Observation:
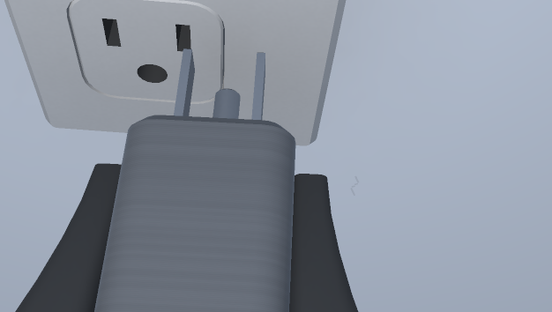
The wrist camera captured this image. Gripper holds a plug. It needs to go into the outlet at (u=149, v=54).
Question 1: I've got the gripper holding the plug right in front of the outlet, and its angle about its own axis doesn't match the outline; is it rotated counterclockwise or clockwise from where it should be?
It's rotated 3° counterclockwise from where it should be.
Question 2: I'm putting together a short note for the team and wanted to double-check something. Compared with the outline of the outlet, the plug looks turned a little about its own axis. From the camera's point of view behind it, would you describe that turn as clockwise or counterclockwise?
Counterclockwise
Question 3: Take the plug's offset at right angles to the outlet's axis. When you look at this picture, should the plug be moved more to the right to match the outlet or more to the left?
left
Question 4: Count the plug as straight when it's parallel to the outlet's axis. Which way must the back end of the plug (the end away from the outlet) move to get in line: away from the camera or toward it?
Toward it
